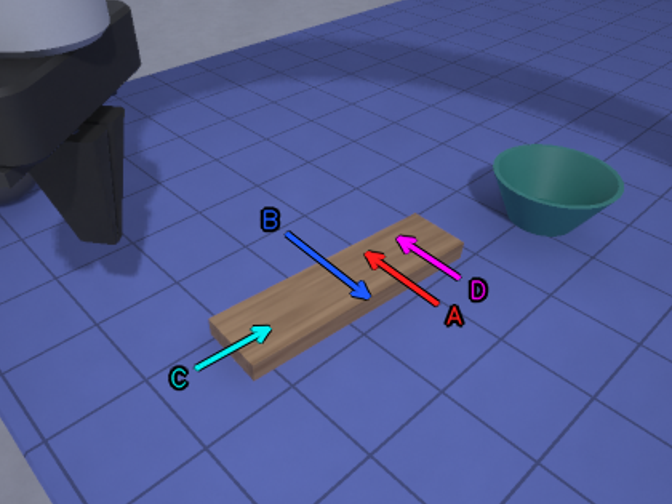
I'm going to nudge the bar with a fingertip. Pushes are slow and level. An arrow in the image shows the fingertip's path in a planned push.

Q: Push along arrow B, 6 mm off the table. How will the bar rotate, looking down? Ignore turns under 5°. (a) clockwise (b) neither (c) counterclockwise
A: a
